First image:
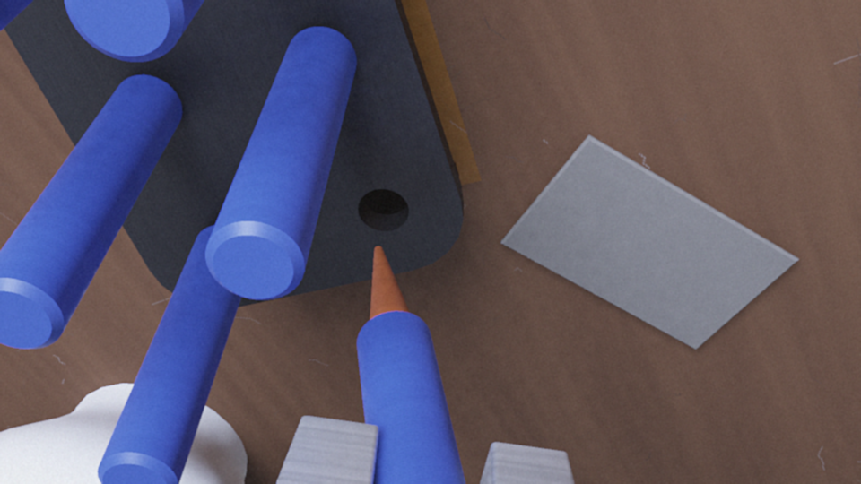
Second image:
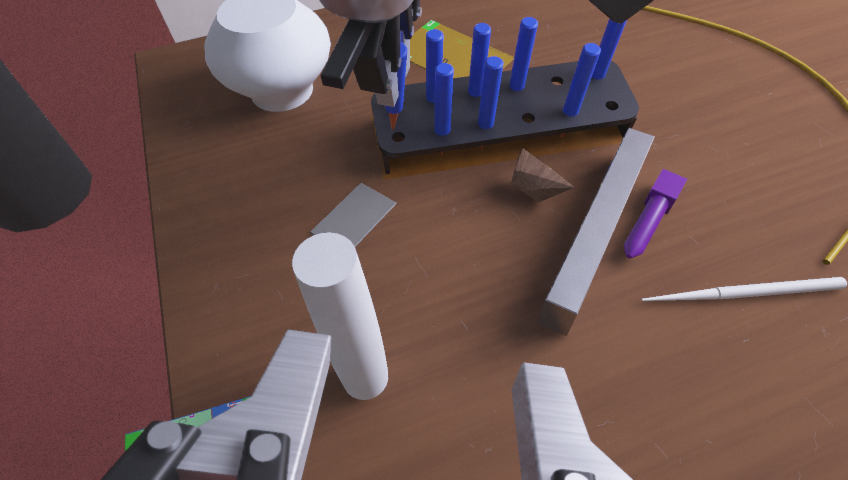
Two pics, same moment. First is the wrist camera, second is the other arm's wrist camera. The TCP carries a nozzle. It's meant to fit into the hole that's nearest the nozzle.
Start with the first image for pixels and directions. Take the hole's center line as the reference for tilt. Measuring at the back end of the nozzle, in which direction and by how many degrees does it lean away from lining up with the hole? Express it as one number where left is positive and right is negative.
-9°

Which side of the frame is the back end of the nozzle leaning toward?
Right

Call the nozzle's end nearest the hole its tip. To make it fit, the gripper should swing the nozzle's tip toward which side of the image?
Right

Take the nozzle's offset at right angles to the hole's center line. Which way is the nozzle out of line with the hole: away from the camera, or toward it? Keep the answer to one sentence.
It is out of line away from the camera.

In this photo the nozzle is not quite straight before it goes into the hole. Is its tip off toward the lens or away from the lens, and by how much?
Away from the lens, 8°
